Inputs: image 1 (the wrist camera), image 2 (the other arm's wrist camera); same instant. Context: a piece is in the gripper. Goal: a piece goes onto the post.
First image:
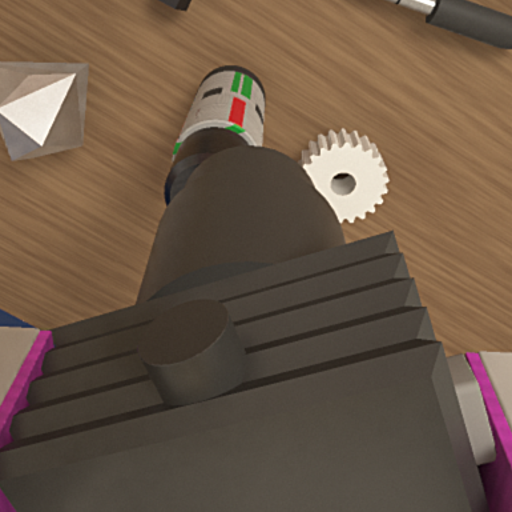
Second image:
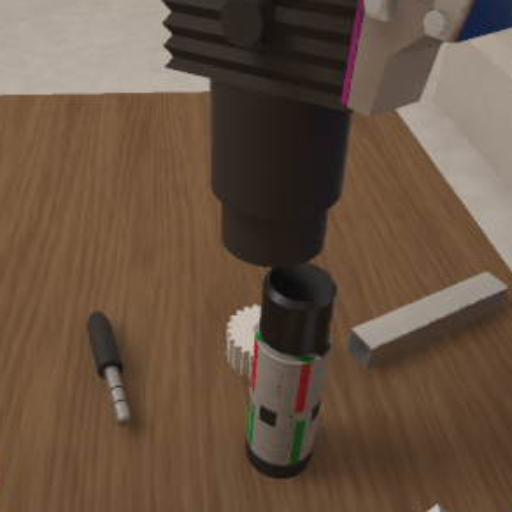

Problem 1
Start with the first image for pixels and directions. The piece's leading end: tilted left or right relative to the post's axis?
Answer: Left
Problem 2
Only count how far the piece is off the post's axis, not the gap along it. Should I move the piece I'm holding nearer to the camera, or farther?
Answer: I should move it farther.
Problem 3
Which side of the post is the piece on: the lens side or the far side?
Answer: the lens side
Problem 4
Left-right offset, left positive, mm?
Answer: -11 mm
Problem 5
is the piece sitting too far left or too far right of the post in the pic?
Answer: too far right
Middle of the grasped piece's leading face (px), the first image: (249, 209)
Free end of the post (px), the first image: (207, 198)
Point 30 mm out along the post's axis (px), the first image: (193, 258)
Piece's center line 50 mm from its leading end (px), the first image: (248, 345)
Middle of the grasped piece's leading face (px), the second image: (272, 236)
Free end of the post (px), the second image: (300, 280)
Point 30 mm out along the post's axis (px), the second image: (310, 203)
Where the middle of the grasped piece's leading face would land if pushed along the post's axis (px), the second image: (270, 265)
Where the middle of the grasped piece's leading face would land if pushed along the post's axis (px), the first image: (251, 188)
